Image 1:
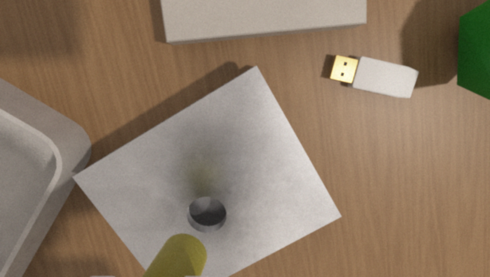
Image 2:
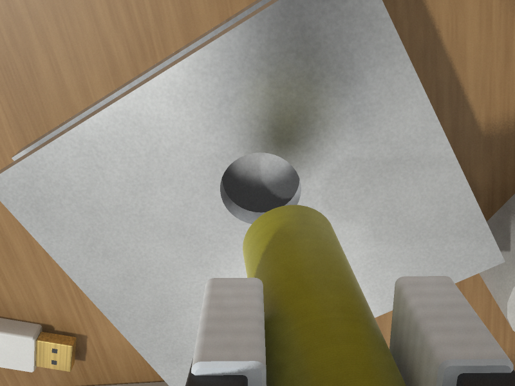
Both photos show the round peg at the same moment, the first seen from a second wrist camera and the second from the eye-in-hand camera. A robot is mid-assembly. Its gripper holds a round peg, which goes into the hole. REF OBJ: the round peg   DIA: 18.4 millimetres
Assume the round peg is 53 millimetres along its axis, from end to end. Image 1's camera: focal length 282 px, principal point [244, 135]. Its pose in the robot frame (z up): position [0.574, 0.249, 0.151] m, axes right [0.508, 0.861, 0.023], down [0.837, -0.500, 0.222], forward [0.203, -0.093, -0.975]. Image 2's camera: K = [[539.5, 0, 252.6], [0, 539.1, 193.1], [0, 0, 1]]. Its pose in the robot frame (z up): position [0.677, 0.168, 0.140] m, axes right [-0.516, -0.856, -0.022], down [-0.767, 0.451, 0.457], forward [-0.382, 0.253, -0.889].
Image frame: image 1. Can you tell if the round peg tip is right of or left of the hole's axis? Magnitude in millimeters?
Left, 5.2 mm

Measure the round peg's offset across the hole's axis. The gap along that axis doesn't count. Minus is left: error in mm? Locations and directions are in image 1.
-5.2 mm

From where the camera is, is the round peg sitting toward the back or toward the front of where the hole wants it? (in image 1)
back

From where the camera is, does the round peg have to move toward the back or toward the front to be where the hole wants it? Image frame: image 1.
front

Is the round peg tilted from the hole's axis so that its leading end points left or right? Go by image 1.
Right
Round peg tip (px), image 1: [184, 254]
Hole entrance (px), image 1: [206, 215]
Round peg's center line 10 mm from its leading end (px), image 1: [176, 270]
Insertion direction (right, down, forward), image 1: [-0.02, -0.22, 0.97]
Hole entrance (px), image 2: [260, 190]
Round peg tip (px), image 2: [289, 245]
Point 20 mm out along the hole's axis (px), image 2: [259, 232]
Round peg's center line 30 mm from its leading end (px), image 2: [324, 358]
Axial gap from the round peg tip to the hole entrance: 28.0 mm
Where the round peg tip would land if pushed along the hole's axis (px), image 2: [284, 182]
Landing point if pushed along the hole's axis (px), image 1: [195, 218]

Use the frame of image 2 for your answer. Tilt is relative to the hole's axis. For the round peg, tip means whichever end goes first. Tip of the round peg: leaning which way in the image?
Left

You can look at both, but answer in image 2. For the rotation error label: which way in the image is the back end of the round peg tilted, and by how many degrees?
Right, 8°
